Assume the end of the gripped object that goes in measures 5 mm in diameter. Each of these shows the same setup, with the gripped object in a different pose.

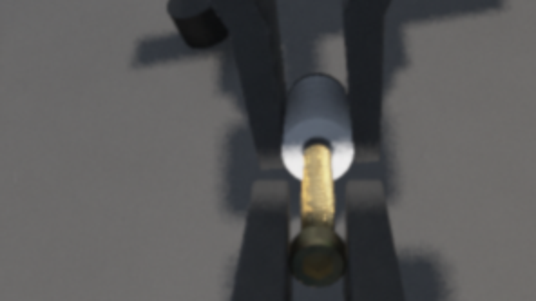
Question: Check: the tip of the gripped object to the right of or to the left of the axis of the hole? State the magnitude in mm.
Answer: 0.0 mm
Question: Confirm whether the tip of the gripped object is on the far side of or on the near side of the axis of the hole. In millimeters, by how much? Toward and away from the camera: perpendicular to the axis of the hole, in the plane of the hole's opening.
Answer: 0.0 mm
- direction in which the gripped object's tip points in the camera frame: [0.01, -0.44, 0.90]

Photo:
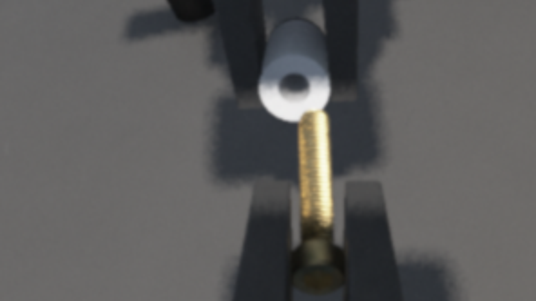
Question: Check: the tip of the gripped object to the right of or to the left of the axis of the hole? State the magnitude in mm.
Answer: right, 3.6 mm
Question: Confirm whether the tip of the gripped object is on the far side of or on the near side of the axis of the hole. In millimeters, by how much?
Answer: far side, 1.5 mm
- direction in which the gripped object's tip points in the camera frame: [-0.01, -0.69, 0.72]
